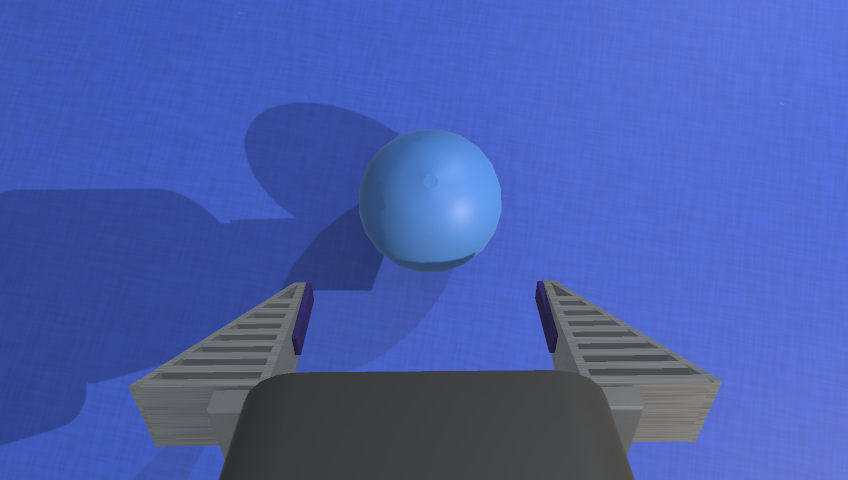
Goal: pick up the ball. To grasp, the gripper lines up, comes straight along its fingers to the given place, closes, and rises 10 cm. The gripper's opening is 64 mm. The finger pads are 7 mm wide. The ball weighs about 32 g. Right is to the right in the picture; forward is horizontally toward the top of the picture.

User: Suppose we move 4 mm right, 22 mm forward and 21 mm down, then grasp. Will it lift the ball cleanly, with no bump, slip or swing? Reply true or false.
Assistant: true
